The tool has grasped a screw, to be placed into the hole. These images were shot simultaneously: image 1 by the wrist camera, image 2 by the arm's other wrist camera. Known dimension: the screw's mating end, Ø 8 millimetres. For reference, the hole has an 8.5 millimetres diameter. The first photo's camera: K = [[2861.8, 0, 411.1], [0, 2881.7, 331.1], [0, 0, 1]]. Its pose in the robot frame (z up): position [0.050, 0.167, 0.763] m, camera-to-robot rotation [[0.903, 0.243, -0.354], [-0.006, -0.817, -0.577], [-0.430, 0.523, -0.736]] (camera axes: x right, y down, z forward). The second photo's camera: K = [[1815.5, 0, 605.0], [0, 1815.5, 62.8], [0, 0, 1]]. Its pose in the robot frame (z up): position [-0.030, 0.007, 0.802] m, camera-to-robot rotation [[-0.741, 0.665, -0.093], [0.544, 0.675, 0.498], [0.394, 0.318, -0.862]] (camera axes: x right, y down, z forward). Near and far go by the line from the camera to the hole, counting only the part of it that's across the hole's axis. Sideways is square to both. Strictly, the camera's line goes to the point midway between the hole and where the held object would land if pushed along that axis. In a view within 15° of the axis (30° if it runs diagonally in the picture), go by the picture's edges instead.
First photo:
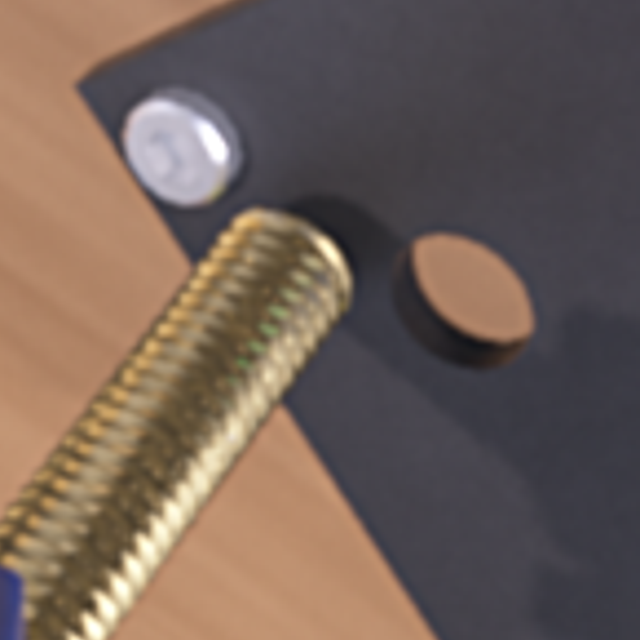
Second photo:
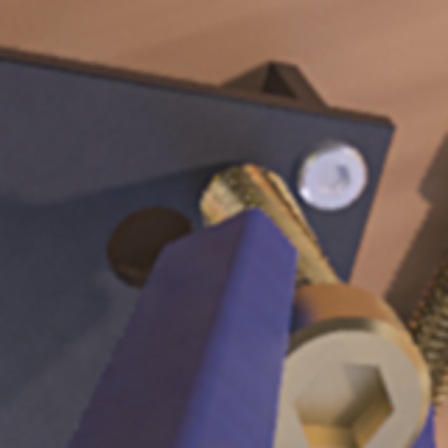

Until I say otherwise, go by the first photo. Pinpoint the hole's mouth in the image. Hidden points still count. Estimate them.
(459, 304)

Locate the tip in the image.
(290, 264)

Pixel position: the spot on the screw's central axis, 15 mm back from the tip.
(154, 445)

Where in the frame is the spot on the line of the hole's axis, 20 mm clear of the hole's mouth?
(290, 515)

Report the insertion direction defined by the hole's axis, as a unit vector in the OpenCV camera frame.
[0.43, -0.52, 0.74]

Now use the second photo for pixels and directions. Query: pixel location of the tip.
(244, 204)

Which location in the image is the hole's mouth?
(153, 248)

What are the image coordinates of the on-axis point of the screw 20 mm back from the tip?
(279, 274)

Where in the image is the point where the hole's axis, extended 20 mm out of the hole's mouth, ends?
(196, 346)

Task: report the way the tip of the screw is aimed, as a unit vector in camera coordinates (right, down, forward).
[-0.32, -0.21, 0.92]

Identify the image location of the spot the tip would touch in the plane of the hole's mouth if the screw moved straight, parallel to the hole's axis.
(238, 194)

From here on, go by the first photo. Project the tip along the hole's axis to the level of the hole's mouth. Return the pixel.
(311, 240)

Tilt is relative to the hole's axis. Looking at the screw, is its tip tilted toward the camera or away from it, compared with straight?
toward

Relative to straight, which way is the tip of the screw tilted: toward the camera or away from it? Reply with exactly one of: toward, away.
toward

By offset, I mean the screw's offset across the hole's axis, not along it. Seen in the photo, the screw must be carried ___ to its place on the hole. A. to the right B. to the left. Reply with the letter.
A

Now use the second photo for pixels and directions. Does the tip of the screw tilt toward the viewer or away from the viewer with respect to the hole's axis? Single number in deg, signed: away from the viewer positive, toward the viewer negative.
8

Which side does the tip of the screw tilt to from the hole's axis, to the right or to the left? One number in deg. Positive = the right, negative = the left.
2

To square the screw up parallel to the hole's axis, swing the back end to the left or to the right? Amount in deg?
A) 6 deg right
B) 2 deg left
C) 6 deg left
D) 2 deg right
D
